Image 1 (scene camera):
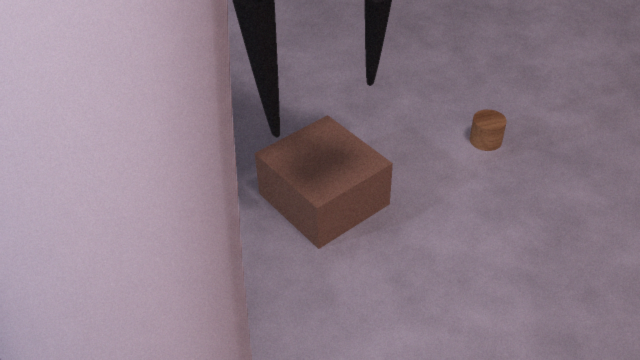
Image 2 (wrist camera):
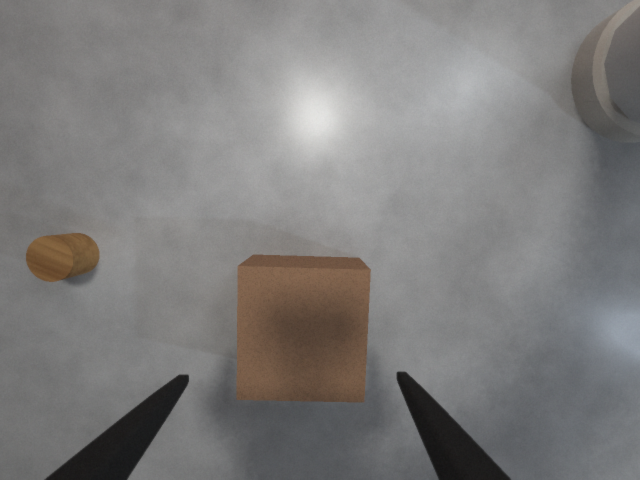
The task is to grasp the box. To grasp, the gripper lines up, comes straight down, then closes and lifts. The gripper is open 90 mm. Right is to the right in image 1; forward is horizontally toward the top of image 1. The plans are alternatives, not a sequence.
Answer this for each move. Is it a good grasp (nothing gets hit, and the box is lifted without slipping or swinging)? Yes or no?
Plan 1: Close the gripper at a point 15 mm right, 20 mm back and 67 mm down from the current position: Yes
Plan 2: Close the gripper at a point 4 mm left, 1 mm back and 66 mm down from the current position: Yes
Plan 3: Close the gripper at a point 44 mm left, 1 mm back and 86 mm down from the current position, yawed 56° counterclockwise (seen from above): No
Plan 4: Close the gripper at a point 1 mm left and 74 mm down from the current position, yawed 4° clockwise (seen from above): Yes
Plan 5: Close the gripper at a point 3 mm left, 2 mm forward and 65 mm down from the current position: Yes
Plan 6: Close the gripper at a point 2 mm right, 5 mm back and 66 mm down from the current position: Yes
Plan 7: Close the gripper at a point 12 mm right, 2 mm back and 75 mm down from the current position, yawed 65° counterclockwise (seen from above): No
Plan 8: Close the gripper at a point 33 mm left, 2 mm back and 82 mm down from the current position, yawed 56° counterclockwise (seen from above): No
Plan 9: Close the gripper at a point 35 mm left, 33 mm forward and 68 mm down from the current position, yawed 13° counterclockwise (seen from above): No
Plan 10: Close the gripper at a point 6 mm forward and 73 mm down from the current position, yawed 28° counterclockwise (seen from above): No
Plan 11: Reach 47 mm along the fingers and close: No
